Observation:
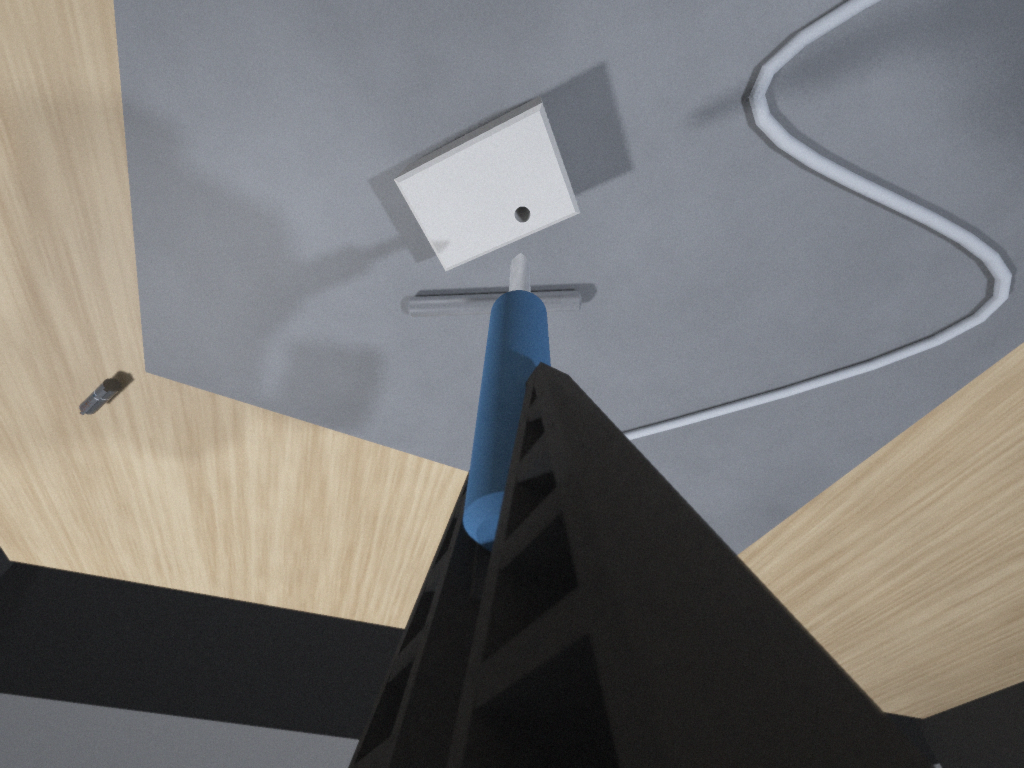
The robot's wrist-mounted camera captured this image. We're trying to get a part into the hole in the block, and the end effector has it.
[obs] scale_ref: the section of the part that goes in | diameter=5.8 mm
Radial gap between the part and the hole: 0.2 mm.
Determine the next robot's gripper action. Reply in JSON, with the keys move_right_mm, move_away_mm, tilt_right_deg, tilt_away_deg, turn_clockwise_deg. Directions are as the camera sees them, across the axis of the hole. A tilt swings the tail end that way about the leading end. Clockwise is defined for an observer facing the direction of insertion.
{"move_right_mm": 0.2, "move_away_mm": 0.0, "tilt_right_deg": 0, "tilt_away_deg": 0, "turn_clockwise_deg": 0}

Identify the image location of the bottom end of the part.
(520, 254)

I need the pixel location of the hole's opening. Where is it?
(522, 214)

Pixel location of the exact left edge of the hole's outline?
(514, 214)

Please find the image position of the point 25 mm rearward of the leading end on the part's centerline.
(519, 288)

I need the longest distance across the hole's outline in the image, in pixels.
16

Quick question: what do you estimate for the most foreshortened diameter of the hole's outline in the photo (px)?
16

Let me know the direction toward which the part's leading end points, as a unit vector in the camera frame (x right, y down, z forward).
[0.03, -0.61, 0.79]

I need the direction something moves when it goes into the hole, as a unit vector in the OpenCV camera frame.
[0.03, -0.60, 0.80]

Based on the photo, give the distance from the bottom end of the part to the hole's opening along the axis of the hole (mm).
41.7

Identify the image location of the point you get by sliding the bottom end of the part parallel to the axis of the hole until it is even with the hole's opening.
(522, 214)

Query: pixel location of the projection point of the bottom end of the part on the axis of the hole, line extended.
(521, 254)
